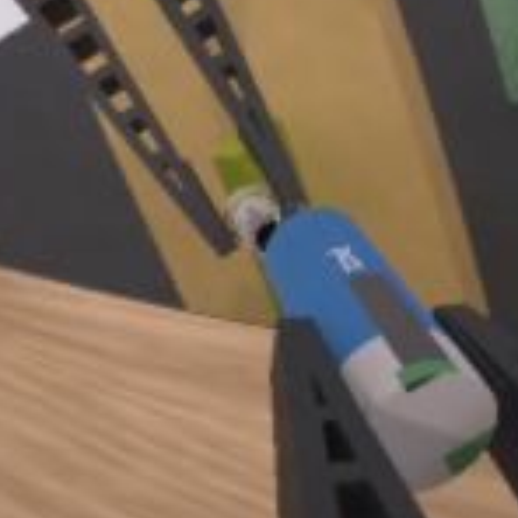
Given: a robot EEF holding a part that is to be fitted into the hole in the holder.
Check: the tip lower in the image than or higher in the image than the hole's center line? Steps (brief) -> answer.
Tip at (291, 217), hole at (272, 237)
Gap along the axis ≈ 11.5 mm
Pushed straight in, it lands at (279, 206)
Its miss has a component of 30.5 px toward the top of the picture
Scale that way ≈ 4.8 px/mm
Offset = 30.5 / 4.8 = 6.4 mm
=> Higher
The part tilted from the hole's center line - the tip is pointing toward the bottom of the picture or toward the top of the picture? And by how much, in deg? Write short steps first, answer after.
Tip at (291, 217)
50 mm back along its center line: (370, 344)
If it were straight, that would be at (368, 290)
The difference has a component of 56.3 px toward the bottom of the picture
At about 6.87 px/mm, that's 56.3 / 6.87 = 8.2 mm
Its back end leans asin(8.2 / 50) = 9° that way, so its tip points toward the top of the picture
=> 9° up
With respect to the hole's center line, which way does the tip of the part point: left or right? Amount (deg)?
1° left
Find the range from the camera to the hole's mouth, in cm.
18.2 cm
